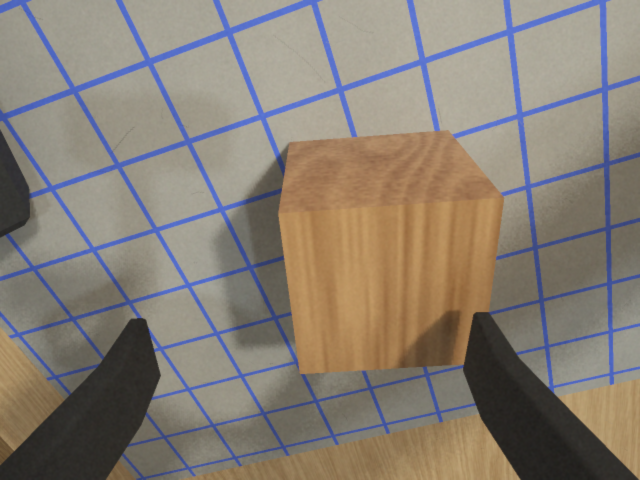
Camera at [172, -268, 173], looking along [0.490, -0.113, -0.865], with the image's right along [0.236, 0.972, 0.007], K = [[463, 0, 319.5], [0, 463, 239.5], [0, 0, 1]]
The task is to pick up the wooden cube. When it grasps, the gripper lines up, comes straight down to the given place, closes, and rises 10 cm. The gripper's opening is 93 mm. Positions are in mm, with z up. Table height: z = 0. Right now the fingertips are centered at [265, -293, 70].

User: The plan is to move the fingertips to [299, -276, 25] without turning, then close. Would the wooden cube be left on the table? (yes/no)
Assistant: yes
